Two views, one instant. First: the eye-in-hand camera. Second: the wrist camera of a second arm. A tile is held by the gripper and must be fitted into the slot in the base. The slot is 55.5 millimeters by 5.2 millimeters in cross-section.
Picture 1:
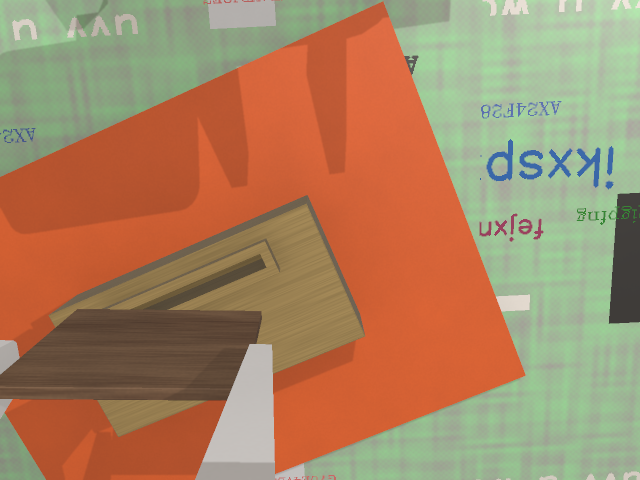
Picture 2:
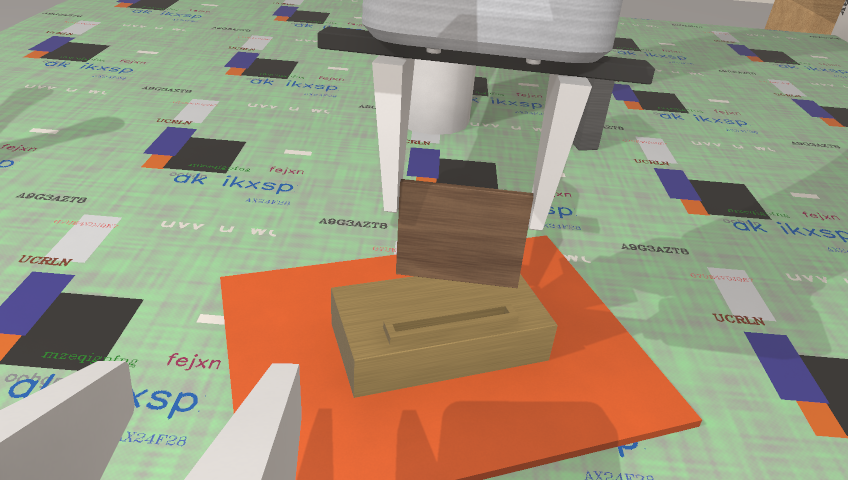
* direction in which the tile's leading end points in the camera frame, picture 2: [-0.06, 0.84, 0.54]
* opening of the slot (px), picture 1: (187, 292)
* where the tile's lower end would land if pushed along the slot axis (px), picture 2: (451, 319)
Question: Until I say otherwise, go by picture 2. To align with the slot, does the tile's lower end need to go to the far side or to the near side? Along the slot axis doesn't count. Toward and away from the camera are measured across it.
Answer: far side
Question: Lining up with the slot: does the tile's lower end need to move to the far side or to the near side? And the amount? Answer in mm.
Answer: 1 mm to the far side
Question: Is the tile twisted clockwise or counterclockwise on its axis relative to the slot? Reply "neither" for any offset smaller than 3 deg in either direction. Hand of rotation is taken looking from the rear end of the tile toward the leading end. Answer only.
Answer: clockwise
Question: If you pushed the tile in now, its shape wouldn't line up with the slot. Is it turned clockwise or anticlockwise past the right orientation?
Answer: It's turned clockwise past it.
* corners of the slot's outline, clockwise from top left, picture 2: (392, 324), (505, 306), (509, 313), (395, 331)
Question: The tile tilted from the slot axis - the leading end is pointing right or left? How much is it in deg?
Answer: 1 deg right
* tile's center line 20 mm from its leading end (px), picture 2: (460, 241)
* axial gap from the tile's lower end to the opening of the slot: 23 mm
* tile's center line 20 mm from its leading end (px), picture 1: (150, 343)
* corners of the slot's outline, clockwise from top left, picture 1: (110, 317), (260, 253), (266, 267), (117, 330)
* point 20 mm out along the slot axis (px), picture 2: (456, 283)
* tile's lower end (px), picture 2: (456, 279)
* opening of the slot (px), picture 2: (452, 318)
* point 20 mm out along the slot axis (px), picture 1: (172, 313)
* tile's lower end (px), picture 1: (170, 314)
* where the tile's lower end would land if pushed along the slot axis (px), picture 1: (188, 290)
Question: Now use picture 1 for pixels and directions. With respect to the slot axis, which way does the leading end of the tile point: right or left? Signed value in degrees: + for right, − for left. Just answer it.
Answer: -1
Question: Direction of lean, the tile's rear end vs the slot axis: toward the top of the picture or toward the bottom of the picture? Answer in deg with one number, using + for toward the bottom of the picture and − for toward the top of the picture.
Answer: 1
